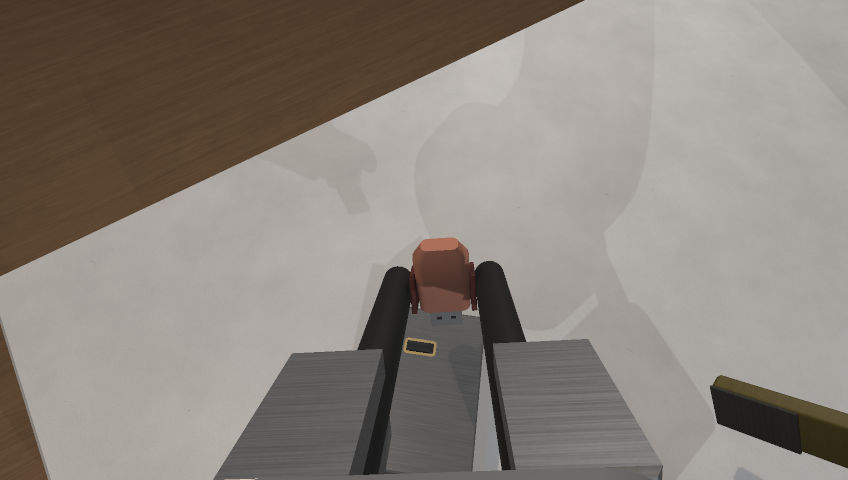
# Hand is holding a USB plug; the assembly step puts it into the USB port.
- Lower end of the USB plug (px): [447, 320]
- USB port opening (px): [420, 347]
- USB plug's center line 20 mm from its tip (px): [444, 291]
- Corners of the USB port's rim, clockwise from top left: [407, 339], [434, 343], [432, 354], [405, 350]
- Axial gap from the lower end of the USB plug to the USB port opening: 41.4 mm
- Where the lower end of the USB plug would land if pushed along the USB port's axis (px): [442, 355]

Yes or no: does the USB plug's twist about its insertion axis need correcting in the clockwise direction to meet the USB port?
Yes

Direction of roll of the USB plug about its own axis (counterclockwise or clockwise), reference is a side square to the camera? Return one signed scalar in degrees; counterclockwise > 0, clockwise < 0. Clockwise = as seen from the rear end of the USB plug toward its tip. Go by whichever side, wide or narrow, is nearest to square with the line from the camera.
-3

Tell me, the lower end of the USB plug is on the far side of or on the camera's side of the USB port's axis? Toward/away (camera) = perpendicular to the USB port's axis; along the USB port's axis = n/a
Camera's side

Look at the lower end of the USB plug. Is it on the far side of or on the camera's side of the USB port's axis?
Camera's side

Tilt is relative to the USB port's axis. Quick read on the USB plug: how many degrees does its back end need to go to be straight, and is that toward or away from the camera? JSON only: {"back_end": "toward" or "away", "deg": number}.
{"back_end": "toward", "deg": 9}

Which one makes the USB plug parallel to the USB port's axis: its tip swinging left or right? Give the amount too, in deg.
7 degrees left

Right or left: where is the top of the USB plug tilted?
left
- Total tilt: 11 degrees
